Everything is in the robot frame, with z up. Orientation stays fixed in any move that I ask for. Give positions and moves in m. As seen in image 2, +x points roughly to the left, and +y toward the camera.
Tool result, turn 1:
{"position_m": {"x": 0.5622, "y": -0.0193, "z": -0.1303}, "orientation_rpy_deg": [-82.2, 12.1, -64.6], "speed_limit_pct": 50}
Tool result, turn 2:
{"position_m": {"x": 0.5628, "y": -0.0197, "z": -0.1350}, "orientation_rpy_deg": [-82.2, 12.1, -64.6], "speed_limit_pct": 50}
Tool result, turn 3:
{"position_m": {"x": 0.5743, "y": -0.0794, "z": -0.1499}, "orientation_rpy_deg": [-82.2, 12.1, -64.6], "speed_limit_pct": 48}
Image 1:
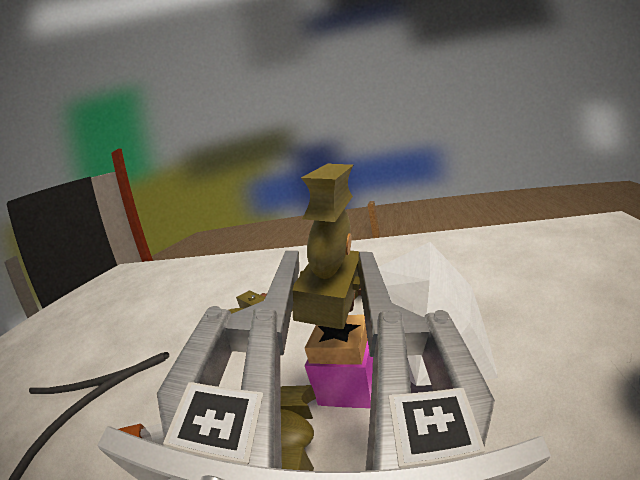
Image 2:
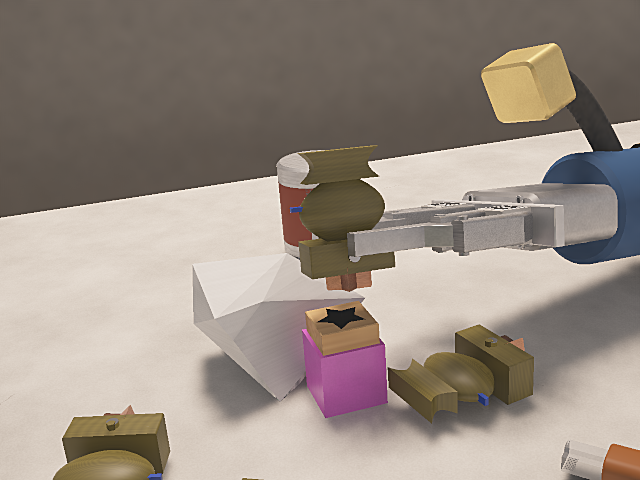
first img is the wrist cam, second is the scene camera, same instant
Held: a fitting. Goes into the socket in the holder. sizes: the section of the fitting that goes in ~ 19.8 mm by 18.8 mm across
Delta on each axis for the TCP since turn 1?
{"x": 0.0121, "y": -0.0601, "z": -0.0196}
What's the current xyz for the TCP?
{"x": 0.5743, "y": -0.0794, "z": -0.1499}
